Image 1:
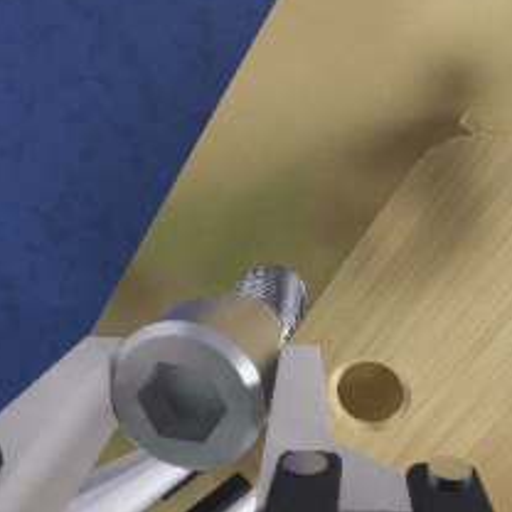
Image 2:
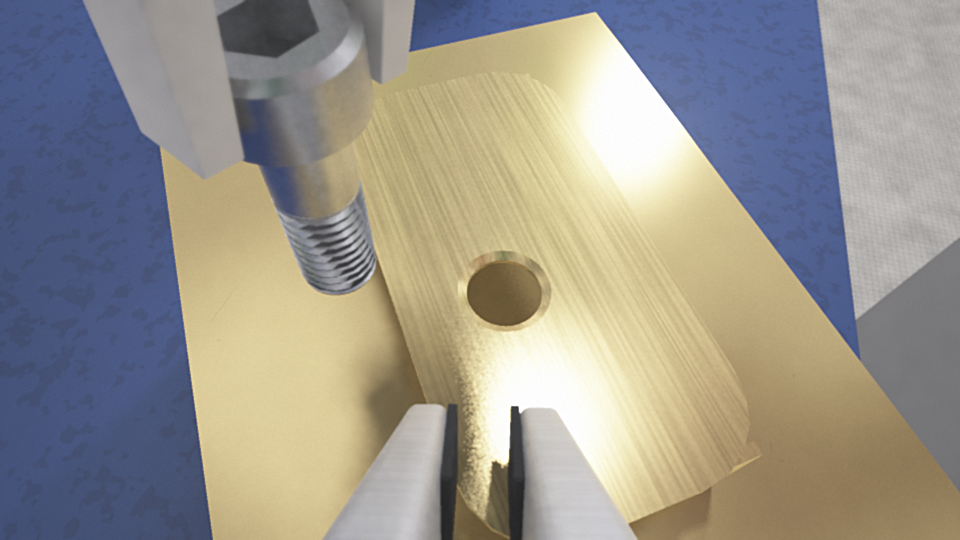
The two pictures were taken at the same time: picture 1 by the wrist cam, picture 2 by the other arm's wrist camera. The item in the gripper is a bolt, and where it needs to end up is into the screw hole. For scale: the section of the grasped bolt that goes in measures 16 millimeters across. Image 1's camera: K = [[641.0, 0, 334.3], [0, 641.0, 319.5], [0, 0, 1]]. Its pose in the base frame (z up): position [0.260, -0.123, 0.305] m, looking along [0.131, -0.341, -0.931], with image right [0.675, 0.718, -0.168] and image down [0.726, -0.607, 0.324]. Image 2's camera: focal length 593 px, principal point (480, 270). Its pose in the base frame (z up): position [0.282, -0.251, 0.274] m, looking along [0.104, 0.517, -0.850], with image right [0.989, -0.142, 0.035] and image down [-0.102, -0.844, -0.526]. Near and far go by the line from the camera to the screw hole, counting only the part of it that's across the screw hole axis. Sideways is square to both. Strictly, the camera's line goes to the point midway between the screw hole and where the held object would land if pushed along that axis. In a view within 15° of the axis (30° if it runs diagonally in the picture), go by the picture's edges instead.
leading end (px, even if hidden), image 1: (275, 296)
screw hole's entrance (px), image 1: (369, 395)
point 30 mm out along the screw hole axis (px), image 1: (352, 455)
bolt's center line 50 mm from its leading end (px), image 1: (199, 383)
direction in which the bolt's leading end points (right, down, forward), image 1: [0.16, -0.31, 0.94]
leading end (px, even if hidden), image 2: (339, 265)
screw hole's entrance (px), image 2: (504, 289)
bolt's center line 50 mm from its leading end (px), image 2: (280, 71)
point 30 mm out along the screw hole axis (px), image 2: (515, 209)
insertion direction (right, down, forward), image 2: [-0.03, 0.53, 0.85]
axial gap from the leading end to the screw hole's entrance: 10.7 mm
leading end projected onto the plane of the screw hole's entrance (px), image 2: (347, 290)
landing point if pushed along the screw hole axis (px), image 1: (285, 283)
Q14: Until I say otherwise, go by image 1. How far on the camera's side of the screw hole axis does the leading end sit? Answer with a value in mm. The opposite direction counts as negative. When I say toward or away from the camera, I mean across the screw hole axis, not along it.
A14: 17.1
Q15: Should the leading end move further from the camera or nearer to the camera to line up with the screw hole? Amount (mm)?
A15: further, 17.1 mm
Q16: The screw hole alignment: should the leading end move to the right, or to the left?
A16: right
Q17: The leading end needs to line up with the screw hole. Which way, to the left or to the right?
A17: right
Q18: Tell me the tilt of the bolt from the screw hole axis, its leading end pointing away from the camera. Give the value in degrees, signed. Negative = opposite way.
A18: 1
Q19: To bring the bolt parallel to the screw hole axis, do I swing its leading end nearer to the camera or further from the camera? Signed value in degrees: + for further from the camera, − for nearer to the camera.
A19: -1
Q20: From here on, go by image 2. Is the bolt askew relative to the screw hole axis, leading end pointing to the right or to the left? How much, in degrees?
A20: 0°
